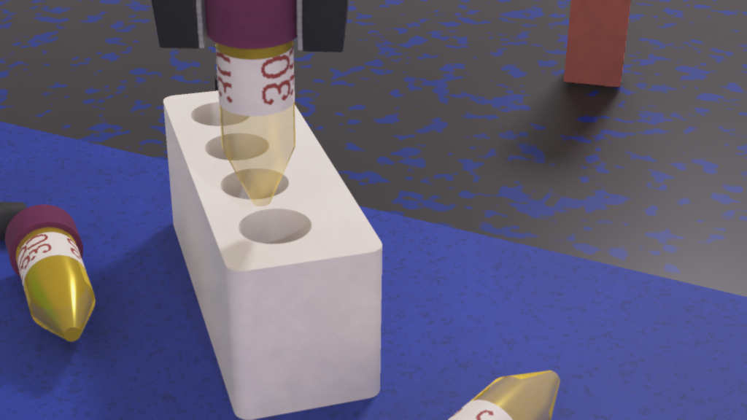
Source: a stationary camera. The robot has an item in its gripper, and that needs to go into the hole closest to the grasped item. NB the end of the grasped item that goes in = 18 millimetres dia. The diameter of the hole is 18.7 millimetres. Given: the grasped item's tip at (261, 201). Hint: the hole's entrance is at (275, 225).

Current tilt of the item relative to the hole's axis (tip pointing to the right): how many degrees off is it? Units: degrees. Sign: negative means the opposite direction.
0

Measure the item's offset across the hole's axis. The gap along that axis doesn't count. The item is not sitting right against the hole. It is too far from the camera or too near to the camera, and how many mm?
Too near to the camera, by 1.0 mm.
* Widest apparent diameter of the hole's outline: 73 px
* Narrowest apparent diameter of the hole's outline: 35 px
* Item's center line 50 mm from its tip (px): (253, 14)
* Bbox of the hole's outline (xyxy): [238, 208, 311, 243]
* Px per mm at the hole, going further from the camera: 1.9
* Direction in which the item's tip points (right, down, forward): [-0.01, 0.86, 0.51]
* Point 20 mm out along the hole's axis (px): (272, 155)
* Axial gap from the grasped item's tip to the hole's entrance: 0.76 cm
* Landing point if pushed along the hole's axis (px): (262, 228)
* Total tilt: 2°
